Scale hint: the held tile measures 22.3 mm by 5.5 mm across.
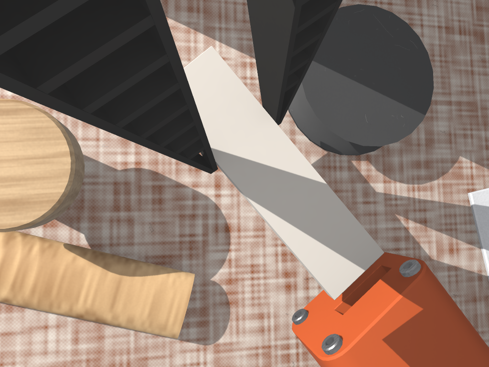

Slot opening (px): (362, 288)
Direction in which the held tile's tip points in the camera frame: [0.65, 0.76, 0.06]
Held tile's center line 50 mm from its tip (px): (257, 157)
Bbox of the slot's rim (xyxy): [334, 264, 391, 314]
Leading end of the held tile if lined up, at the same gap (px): (350, 272)

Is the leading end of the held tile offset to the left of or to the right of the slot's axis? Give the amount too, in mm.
Right, 1.1 mm

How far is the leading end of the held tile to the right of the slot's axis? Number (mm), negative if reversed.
1.1
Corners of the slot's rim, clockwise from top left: (334, 309), (381, 264), (391, 267), (342, 314)

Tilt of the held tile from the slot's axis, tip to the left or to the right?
Right

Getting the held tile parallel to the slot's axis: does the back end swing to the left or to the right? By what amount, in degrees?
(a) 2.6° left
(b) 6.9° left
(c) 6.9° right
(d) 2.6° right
d

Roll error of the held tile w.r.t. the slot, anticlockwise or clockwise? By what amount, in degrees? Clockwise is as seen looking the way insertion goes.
Clockwise, 4.5°
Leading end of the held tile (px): (356, 274)

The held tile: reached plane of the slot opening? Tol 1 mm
No

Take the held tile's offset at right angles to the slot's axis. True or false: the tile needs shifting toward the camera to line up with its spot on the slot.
False

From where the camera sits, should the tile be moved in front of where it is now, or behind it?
behind
